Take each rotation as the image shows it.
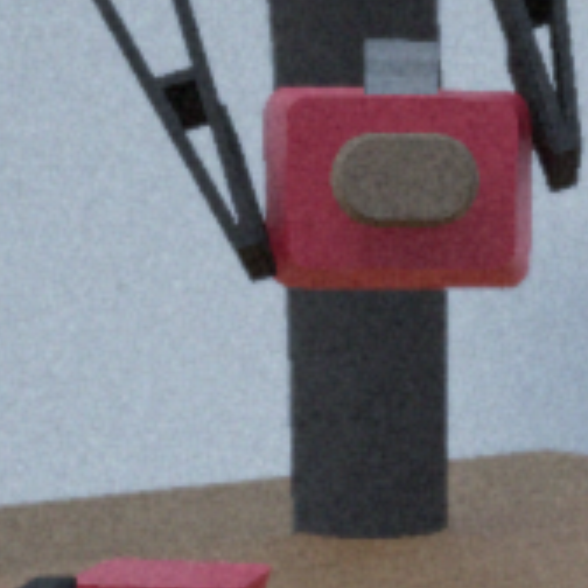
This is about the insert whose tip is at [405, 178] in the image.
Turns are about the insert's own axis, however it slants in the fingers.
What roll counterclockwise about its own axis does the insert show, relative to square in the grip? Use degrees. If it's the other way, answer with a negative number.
-17
